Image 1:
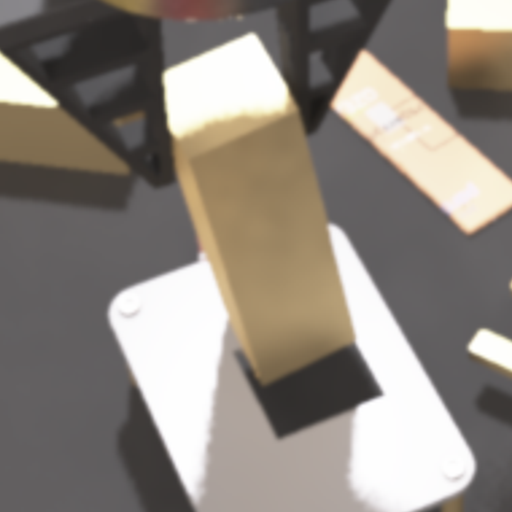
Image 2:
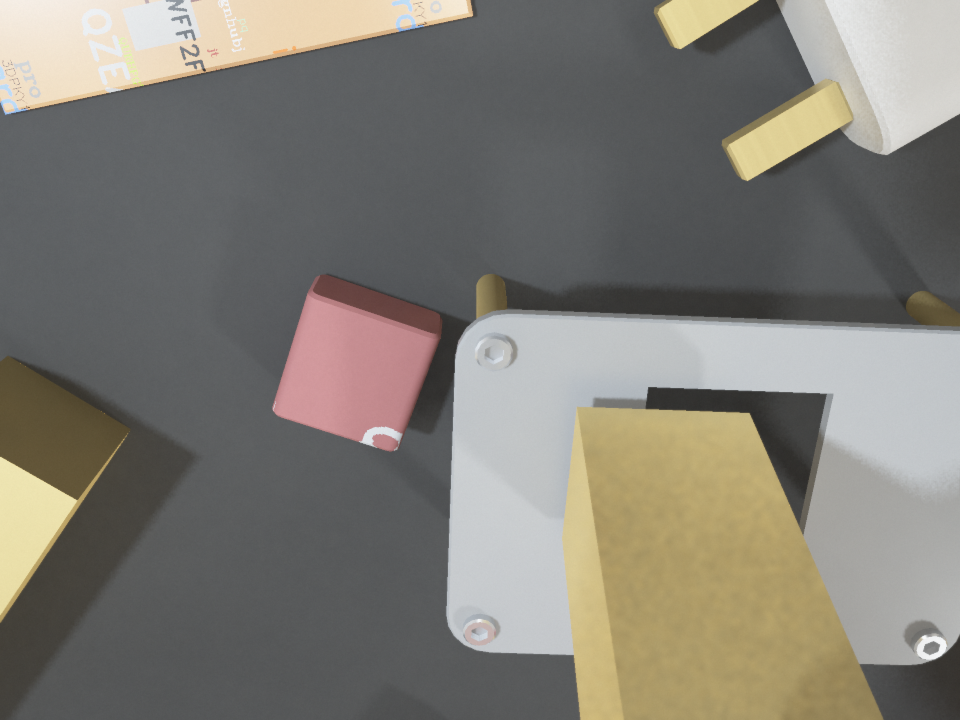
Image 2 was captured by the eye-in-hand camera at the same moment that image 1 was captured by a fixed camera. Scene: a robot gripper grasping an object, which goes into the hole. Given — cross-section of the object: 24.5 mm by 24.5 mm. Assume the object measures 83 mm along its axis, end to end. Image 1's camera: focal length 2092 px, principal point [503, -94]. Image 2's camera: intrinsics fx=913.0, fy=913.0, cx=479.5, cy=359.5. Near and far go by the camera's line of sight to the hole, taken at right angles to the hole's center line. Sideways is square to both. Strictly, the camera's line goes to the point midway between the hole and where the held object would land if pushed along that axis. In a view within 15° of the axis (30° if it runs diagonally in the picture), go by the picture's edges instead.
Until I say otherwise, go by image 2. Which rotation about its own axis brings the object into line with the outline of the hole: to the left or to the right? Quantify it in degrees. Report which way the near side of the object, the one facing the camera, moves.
Right, 0.1°
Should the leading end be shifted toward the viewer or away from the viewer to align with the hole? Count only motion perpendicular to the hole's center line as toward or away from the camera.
Away
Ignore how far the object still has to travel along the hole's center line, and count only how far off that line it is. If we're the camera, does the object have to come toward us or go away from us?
away from us
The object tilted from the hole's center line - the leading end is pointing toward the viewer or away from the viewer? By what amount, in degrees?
Toward, 6.7°
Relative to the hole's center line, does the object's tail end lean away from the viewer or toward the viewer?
Away
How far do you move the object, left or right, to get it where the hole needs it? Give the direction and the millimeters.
11 mm right
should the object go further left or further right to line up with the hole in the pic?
further right
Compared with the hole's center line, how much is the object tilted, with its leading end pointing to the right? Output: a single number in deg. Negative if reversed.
3.8
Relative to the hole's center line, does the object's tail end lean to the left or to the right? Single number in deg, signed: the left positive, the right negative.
3.8
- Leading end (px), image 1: [290, 324]
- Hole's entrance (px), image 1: [309, 373]
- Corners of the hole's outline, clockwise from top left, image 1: [232, 351], [339, 310], [387, 395], [277, 440]
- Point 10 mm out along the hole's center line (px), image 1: [307, 347]
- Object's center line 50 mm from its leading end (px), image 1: [251, 193]
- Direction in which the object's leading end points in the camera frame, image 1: [0.10, 0.71, 0.70]
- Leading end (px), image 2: [651, 478]
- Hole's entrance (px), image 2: [727, 471]
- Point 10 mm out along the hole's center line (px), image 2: [745, 507]
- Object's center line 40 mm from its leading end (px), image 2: [707, 703]
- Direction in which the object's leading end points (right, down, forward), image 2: [0.01, -0.51, 0.86]
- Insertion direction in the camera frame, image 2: [0.00, -0.39, 0.92]
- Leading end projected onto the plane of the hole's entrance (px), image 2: [647, 466]
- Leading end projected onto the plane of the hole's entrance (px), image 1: [290, 334]
